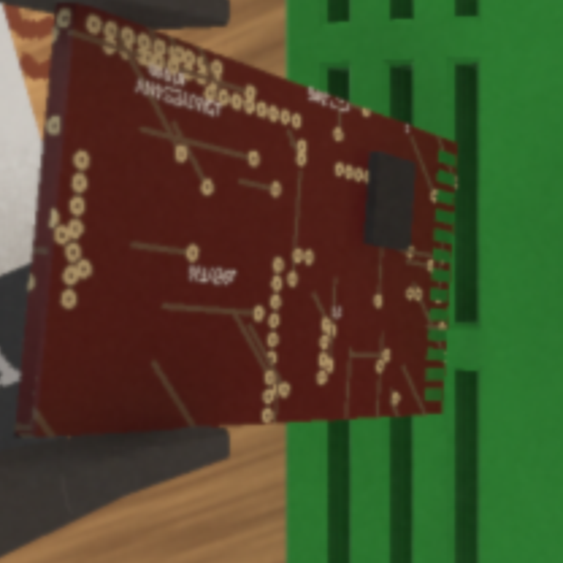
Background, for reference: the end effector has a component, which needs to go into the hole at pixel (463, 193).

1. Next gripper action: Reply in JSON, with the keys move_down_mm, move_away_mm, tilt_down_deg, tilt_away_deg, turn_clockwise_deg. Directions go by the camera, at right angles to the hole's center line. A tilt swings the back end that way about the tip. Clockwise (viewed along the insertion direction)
{"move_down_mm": -9.0, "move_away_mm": 3.2, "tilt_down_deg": 7, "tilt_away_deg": 0, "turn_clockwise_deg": 0}
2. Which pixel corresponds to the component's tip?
[444, 276]
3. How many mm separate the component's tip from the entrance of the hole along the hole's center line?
10.1 mm
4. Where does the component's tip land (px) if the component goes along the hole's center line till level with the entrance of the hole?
[490, 273]
